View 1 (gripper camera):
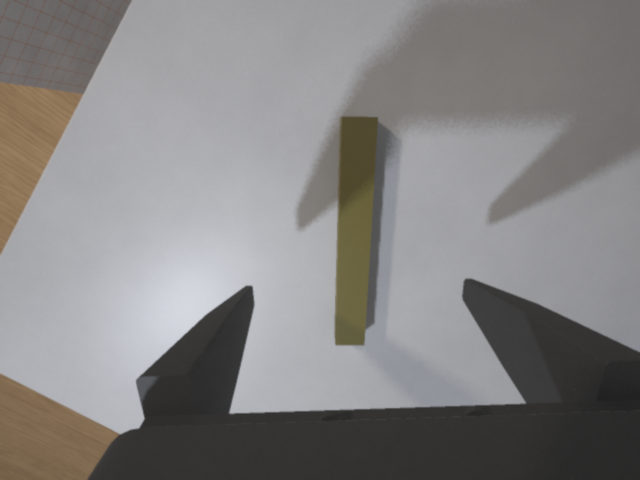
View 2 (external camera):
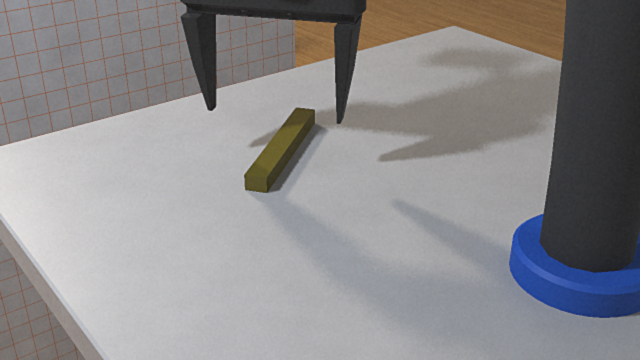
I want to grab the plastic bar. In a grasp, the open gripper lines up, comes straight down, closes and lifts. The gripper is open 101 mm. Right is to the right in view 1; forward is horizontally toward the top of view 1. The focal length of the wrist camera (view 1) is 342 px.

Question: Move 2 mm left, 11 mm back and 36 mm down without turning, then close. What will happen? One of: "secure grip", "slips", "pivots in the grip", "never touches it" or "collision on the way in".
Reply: secure grip
